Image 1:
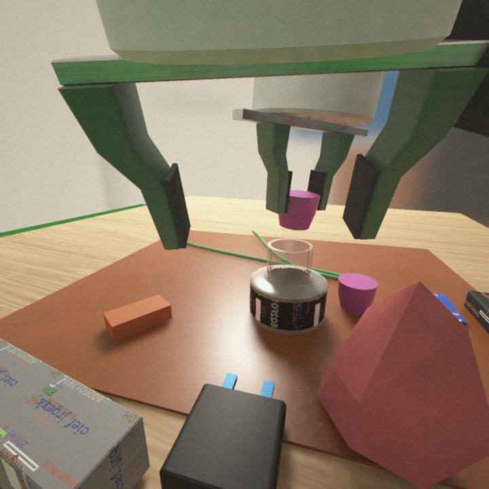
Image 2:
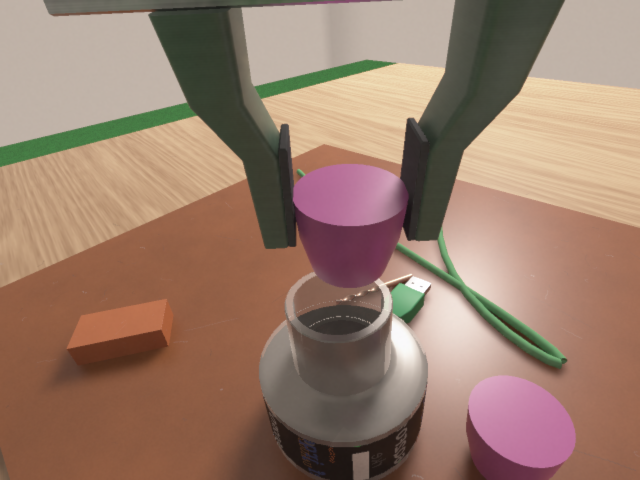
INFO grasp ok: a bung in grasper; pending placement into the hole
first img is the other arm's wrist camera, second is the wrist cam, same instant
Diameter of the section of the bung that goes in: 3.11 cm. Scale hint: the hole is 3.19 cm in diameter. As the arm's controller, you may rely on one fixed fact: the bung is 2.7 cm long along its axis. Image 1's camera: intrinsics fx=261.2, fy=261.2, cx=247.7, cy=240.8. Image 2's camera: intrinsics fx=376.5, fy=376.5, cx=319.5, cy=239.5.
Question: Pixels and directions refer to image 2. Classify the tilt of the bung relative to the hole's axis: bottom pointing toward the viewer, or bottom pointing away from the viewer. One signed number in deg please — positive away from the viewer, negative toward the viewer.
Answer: +5
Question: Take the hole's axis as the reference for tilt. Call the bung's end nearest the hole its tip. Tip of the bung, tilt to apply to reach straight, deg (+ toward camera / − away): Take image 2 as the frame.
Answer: 5°
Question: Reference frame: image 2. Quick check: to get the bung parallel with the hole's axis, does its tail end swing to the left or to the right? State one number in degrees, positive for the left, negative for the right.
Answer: +2
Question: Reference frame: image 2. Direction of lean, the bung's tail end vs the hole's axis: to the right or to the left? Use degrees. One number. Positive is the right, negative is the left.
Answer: +2
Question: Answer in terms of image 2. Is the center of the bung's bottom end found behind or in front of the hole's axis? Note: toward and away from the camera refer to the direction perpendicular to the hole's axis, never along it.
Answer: behind
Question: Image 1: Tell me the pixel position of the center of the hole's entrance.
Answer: x=290, y=244
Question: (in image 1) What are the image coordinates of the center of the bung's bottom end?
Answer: x=294, y=225
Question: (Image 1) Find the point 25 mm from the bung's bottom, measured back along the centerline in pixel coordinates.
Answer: x=298, y=195
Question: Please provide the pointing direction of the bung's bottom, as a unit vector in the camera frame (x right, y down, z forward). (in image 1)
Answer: [-0.08, 0.93, 0.35]
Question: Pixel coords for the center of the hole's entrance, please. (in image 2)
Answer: x=338, y=299
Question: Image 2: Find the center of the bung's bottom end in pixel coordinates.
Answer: x=348, y=261
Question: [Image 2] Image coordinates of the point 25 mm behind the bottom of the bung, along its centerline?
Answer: x=349, y=196
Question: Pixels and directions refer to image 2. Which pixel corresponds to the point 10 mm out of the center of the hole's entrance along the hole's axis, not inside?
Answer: x=336, y=277
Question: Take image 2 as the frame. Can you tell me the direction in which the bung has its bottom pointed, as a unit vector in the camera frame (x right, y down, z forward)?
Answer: [0.03, 0.78, 0.63]
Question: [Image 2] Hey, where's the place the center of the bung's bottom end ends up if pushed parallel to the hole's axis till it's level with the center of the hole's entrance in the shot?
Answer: x=350, y=295
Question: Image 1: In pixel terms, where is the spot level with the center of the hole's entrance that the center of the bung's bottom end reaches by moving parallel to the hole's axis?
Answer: x=292, y=243
